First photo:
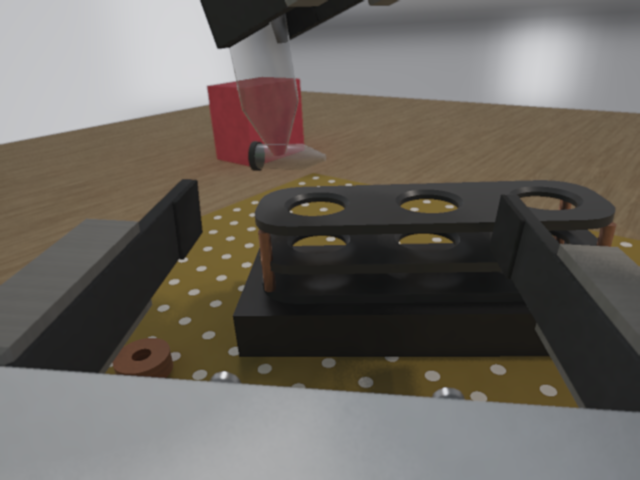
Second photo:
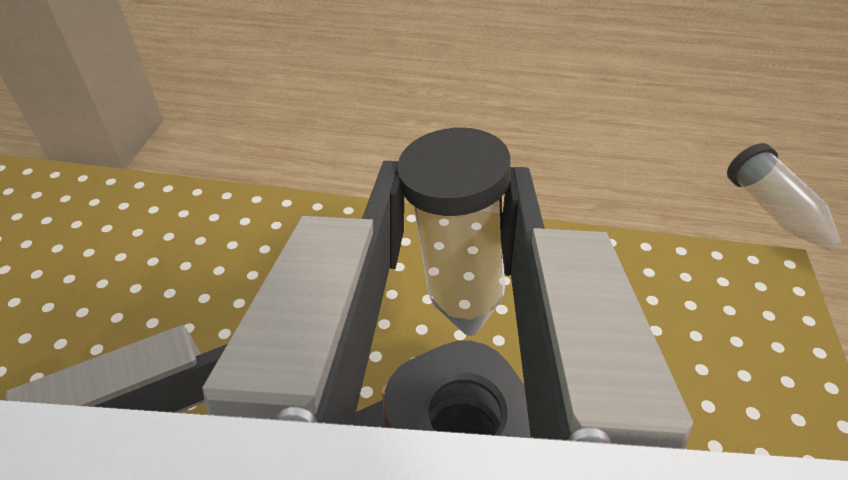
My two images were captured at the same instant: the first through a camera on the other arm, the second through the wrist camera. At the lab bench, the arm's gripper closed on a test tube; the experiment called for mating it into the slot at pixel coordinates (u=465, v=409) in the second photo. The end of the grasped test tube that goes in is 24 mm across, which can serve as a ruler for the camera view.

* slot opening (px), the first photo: (316, 203)
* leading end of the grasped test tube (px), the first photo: (279, 153)
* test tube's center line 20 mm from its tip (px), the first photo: (271, 108)
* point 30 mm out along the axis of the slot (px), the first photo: (313, 135)
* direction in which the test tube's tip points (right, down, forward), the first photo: [0.13, 0.85, 0.50]
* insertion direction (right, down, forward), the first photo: [0.05, 0.90, 0.43]
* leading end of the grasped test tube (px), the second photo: (470, 328)
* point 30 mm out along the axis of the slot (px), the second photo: (470, 361)
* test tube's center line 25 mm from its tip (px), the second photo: (465, 280)
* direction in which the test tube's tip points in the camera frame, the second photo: [0.12, 0.71, 0.70]
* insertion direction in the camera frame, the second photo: [0.00, 0.69, 0.72]
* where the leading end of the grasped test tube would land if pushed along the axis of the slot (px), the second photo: (467, 360)
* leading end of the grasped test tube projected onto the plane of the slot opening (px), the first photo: (283, 196)
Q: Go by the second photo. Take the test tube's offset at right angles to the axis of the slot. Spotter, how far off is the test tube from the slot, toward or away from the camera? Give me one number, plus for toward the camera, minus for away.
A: -19 mm
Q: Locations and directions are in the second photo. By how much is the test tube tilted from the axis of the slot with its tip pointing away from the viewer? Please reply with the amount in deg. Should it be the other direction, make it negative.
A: -0.4
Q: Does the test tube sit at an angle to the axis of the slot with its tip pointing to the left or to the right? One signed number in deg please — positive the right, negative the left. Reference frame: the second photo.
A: 6.9
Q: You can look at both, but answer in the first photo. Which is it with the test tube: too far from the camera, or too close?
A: Too far from the camera, 12 mm.
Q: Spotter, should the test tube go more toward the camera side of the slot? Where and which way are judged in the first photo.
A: Yes
